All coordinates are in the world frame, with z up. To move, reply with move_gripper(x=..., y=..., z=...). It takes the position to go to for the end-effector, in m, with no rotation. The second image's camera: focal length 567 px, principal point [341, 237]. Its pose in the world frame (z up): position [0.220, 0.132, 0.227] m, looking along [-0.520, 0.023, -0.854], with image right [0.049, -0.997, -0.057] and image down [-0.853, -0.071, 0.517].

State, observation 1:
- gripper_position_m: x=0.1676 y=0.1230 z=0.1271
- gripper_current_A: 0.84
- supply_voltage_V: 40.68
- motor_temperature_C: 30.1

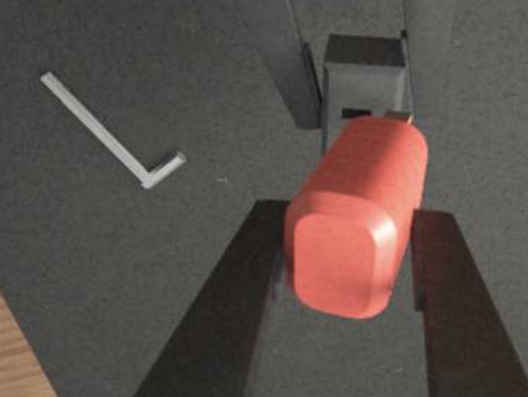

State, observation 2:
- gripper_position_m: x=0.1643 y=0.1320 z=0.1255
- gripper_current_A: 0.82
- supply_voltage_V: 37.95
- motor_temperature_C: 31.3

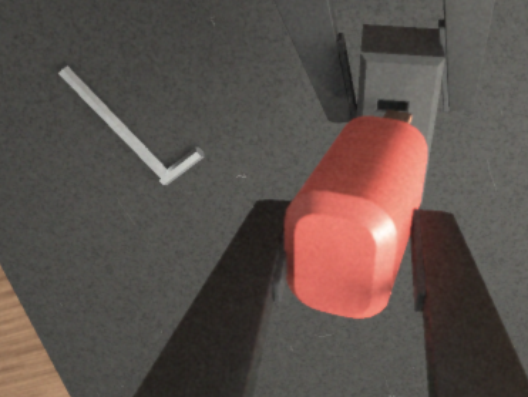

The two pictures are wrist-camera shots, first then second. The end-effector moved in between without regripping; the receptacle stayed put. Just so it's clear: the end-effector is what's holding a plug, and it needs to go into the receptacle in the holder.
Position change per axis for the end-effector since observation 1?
x=-0.0033 y=0.0090 z=-0.0016
